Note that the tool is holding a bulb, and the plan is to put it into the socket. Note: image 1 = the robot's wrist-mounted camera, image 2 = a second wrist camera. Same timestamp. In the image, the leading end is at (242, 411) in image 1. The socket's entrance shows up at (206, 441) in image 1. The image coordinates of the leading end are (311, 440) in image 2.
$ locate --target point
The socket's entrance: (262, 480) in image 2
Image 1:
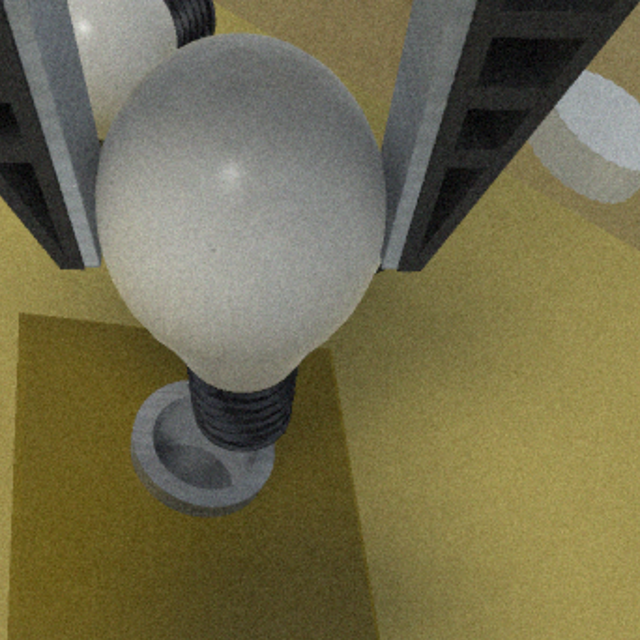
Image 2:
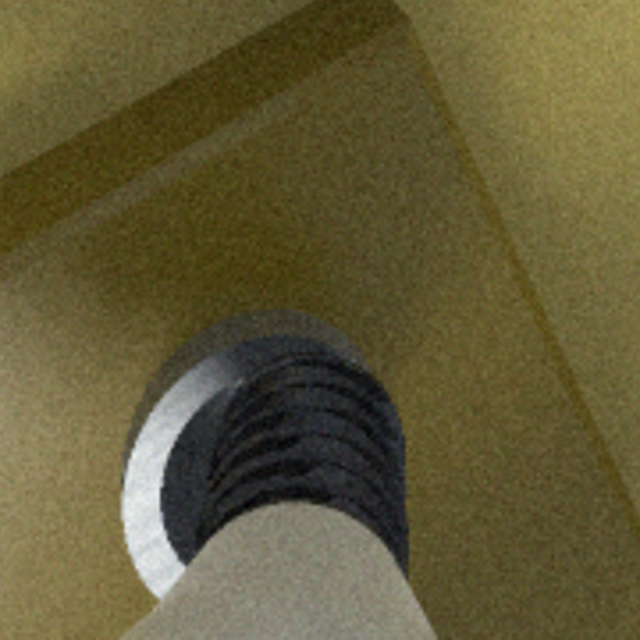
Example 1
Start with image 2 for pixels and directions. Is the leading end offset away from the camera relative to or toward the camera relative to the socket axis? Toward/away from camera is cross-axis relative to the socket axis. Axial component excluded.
Toward

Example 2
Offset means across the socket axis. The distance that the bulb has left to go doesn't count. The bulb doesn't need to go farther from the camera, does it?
Yes, it does.

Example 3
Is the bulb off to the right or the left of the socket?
It's off to the right.

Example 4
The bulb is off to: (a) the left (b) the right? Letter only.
b

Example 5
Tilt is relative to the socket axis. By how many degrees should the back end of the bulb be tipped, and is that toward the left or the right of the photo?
15.2°, toward the right.

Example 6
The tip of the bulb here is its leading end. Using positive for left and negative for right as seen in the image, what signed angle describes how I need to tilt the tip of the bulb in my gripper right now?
15.2°

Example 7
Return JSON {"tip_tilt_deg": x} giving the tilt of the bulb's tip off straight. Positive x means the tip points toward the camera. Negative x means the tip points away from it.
{"tip_tilt_deg": 1.8}
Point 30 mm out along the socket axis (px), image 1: (255, 318)
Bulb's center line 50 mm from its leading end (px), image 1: (241, 92)
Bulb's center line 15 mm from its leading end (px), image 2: (297, 594)
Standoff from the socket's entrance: 4.5 mm
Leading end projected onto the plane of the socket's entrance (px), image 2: (302, 408)
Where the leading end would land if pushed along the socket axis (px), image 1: (235, 425)
